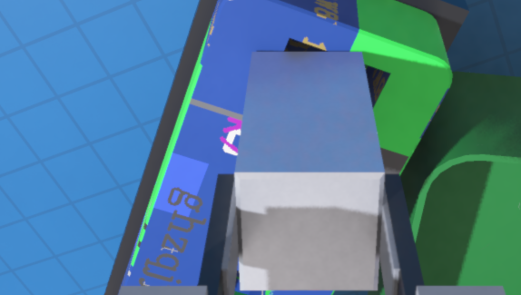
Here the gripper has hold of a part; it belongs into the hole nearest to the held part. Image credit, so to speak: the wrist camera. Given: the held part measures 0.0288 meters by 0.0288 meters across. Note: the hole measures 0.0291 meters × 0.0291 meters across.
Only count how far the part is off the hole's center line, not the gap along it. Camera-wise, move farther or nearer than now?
Farther
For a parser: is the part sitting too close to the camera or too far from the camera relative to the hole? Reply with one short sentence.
It is too close to the camera.
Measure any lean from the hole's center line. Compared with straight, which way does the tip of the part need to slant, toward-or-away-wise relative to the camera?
Toward the camera
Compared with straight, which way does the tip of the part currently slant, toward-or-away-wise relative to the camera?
Away from the camera
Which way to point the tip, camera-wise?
Toward the camera.
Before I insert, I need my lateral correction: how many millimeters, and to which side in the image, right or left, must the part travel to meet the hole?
3.8 mm, right
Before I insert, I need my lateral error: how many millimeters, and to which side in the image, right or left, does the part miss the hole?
3.8 mm, left
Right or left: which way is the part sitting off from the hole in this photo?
left
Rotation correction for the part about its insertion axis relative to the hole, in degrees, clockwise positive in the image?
+21
